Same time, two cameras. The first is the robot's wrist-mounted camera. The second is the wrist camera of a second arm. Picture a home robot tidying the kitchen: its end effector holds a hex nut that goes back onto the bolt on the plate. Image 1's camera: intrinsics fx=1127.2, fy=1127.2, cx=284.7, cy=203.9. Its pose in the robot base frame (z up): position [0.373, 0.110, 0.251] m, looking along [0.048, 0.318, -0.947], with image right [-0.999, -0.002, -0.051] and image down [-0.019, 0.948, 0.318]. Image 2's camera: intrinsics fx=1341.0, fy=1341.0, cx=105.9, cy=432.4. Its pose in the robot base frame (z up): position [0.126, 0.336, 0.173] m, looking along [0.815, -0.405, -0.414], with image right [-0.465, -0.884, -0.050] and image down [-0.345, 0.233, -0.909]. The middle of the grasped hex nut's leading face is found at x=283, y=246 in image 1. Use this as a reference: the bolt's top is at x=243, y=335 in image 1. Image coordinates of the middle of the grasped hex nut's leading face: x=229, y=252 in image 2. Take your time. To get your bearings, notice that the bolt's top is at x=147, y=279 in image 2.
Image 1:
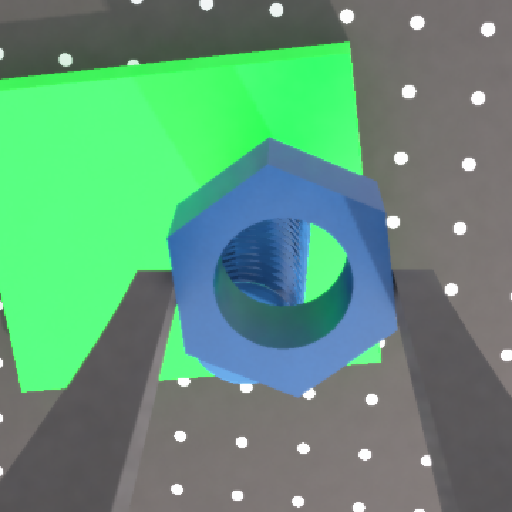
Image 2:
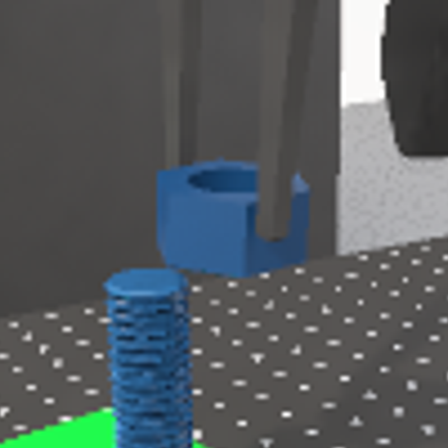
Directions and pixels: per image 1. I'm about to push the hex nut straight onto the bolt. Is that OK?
No. Swing the hex nut's tail end 3 degrees to the left and 2 degrees away from the viewer, pivoting on its leading end. Shift the hex nut 0.39 cm to the left and 1.92 cm away from the viewer. Then push it straight on.

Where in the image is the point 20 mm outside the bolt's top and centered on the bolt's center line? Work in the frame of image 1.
x=232, y=390

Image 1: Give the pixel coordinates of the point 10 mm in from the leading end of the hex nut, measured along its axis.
x=283, y=268

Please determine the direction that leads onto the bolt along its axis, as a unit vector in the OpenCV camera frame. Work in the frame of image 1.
[0.05, -0.32, 0.95]

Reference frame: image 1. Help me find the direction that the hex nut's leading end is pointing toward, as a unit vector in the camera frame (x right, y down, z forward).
[0.00, -0.29, 0.96]

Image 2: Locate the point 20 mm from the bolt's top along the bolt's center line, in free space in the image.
x=143, y=195

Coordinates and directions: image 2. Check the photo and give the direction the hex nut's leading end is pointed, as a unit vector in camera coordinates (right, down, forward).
[0.00, 0.90, 0.44]

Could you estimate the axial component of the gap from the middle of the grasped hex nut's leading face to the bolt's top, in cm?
0.50

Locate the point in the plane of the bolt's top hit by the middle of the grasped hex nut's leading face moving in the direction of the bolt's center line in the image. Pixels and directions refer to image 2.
x=229, y=272

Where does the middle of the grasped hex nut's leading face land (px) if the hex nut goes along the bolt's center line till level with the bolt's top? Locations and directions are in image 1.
x=285, y=236

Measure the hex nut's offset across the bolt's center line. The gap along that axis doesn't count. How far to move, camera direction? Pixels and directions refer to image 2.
3.1 mm toward the camera.

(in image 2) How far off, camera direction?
3.1 mm too far from the camera.
